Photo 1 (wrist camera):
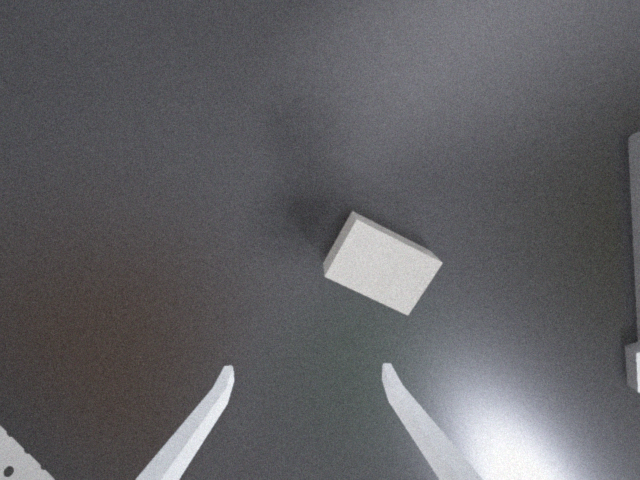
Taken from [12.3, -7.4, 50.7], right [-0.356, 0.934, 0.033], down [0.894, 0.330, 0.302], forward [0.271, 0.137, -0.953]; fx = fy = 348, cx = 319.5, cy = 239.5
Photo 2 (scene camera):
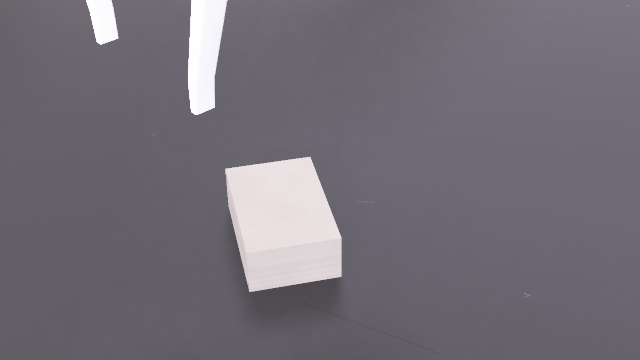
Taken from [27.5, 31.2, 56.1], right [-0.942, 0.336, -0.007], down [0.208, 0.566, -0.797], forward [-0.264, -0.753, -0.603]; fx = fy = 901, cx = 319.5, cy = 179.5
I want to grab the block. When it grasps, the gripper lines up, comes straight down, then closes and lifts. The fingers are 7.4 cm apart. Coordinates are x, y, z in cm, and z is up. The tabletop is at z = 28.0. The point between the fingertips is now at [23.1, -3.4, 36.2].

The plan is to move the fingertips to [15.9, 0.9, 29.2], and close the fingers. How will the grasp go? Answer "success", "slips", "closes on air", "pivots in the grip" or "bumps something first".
bumps something first

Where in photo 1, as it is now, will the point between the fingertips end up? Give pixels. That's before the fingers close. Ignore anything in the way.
[409, 232]

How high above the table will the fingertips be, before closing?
1.2 cm

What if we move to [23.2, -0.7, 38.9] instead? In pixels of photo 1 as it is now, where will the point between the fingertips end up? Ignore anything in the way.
[366, 433]

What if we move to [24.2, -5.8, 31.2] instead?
[266, 324]

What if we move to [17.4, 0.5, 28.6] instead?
[392, 248]

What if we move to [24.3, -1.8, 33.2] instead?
[327, 363]
